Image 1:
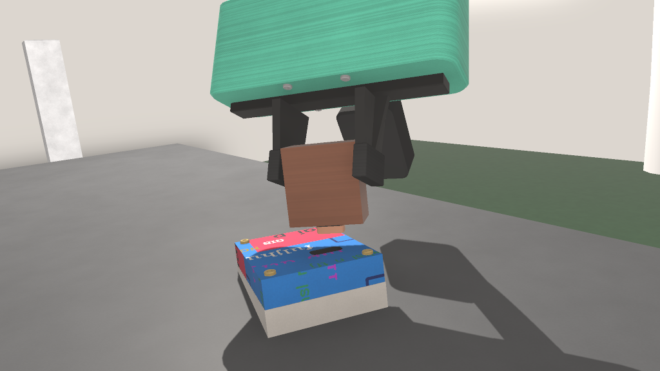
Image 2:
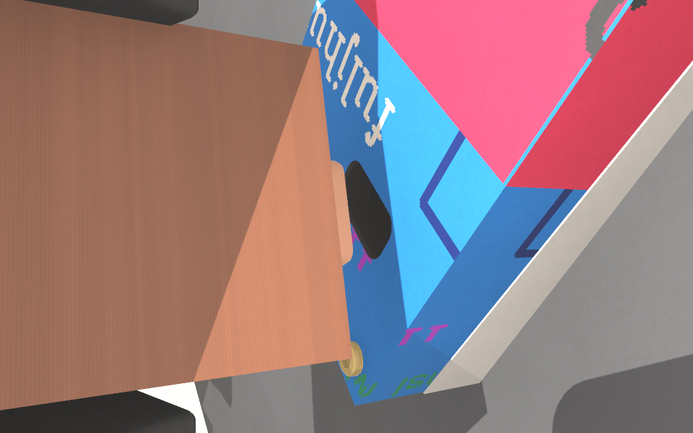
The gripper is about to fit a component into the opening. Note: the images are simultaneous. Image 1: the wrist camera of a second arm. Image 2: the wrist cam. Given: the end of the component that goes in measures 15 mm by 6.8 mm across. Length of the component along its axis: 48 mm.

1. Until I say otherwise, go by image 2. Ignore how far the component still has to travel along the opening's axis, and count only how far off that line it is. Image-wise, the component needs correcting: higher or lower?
Higher
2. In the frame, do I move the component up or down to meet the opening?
up
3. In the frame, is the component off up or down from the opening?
down
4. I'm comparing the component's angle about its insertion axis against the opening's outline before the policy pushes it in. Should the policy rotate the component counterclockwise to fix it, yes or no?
Yes.
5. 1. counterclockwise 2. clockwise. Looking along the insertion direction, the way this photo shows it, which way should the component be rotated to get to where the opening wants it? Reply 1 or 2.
1
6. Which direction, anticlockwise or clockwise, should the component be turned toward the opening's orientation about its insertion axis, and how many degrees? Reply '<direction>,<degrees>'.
anticlockwise,33
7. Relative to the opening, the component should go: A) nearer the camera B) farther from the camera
B
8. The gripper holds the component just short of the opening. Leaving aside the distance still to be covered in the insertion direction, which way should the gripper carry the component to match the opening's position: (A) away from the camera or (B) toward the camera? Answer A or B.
A
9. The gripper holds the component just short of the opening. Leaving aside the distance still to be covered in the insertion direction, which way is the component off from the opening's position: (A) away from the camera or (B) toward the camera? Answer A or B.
B
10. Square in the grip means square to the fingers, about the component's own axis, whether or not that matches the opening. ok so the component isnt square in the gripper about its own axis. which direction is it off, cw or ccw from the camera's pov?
ccw
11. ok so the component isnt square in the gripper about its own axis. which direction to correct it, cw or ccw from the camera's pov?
cw
